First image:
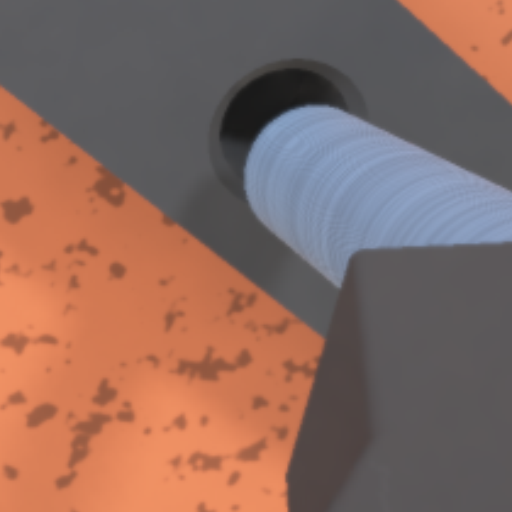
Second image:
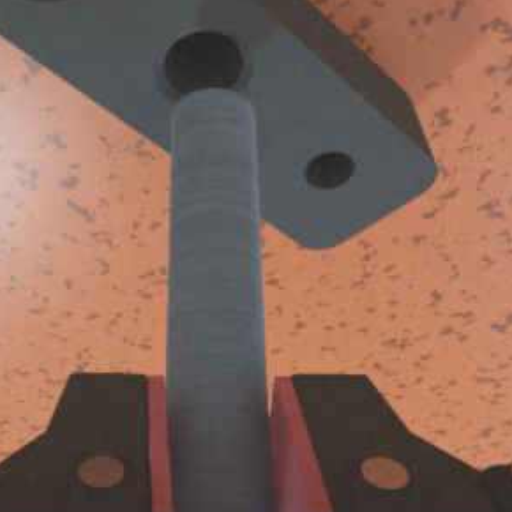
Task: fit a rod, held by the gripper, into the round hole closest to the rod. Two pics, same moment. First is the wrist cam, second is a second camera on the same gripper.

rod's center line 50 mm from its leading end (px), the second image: [216, 405]
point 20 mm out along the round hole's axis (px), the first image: [346, 218]
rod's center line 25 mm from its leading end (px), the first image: [417, 242]

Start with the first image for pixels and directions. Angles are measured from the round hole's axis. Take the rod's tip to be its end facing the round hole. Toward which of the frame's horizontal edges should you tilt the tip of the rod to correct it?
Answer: Toward the top edge

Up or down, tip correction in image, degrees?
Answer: Up 11°
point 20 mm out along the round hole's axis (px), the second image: [211, 145]
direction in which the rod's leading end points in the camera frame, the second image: [0.05, -0.86, 0.51]
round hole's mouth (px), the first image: [288, 136]
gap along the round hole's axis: 11.7 mm

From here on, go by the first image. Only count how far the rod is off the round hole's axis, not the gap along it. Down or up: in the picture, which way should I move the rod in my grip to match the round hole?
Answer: down
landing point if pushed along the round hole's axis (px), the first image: [281, 129]

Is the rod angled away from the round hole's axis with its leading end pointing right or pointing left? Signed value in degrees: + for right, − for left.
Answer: -2
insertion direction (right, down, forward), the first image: [-0.07, -0.37, 0.93]
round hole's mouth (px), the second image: [203, 71]
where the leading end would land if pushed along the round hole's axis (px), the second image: [208, 74]
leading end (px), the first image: [312, 174]
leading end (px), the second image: [213, 116]

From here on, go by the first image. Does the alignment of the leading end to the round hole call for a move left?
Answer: no

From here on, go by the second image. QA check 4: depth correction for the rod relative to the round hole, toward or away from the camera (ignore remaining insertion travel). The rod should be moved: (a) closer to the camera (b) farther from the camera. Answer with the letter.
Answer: a

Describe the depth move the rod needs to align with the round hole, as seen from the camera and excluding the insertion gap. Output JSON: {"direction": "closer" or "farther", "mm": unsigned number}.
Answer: {"direction": "closer", "mm": 0.9}
